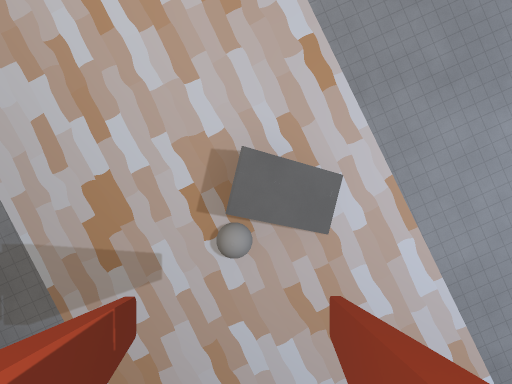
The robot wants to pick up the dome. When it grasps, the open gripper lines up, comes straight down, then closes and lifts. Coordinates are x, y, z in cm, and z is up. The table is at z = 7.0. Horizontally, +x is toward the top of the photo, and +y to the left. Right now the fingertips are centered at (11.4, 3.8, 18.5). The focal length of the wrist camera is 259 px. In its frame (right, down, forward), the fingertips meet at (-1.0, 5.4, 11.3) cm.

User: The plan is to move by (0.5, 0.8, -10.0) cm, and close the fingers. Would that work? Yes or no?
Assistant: No

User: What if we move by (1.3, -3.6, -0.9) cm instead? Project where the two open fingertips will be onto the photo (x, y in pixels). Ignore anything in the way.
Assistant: (222, 279) and (402, 278)

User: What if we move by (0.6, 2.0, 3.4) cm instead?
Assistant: (19, 353) and (295, 352)

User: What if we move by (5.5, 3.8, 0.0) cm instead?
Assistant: (47, 190) and (242, 189)

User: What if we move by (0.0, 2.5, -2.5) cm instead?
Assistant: (111, 292) and (269, 292)

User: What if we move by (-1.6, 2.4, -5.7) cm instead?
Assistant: (140, 296) and (268, 295)

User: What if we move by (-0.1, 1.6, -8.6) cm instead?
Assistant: (167, 260) and (276, 259)

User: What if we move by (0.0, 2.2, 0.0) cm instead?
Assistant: (85, 315) and (278, 315)

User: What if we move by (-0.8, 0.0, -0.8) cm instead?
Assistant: (145, 323) and (325, 323)
